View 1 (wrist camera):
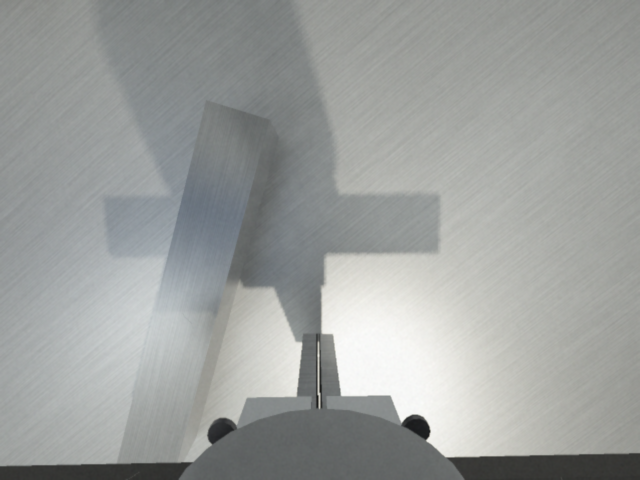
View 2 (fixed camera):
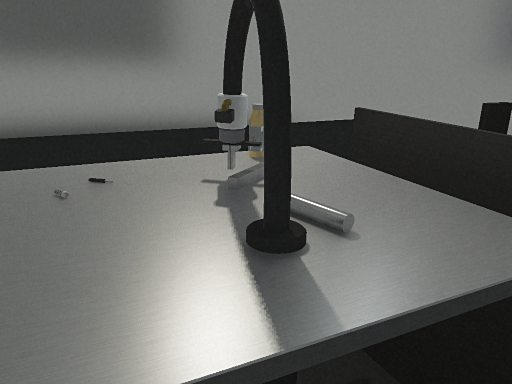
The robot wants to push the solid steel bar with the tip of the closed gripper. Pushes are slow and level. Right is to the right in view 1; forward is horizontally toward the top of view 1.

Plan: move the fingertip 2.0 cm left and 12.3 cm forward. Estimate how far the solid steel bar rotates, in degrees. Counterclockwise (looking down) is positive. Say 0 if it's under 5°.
0
